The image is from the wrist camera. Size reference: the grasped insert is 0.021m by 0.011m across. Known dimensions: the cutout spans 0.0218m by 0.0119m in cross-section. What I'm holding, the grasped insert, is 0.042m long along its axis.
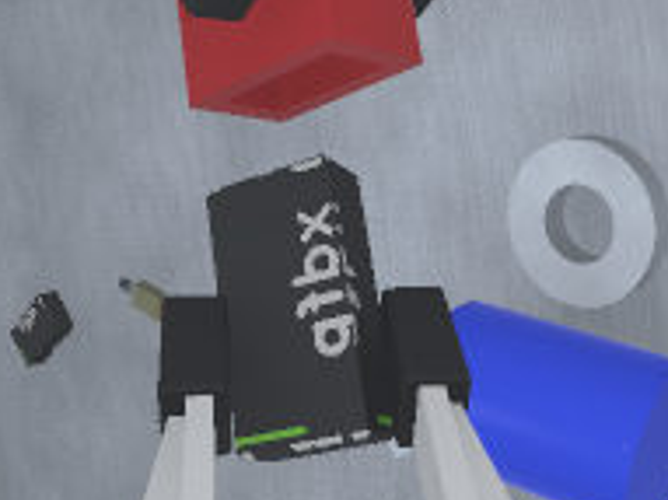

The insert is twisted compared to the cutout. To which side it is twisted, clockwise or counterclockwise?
Clockwise

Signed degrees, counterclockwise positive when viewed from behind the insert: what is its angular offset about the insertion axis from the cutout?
-18

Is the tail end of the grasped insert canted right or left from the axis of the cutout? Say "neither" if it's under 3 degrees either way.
neither

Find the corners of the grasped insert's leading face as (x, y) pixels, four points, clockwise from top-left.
(213, 190), (322, 154), (349, 170), (243, 204)

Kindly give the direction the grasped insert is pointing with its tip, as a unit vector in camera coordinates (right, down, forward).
[-0.10, -0.96, 0.26]

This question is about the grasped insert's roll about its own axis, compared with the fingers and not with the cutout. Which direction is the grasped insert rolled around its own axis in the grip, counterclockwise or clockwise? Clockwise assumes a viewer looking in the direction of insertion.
counterclockwise

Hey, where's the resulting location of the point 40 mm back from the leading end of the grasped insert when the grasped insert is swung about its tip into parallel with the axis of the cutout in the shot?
(311, 440)

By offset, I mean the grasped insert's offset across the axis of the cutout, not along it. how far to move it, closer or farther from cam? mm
closer, 16 mm

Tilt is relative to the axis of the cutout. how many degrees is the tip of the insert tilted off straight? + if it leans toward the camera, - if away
-7°

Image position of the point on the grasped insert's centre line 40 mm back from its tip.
(316, 437)

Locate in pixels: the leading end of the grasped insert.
(281, 180)

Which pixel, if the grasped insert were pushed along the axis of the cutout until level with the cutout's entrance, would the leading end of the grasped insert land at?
(273, 120)

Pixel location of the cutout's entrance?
(303, 84)

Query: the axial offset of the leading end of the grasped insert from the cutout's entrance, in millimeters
10 mm

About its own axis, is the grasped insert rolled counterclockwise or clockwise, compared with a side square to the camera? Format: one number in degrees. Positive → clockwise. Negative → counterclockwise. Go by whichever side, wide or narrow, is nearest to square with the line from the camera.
-26

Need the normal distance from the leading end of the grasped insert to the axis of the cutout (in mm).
17 mm
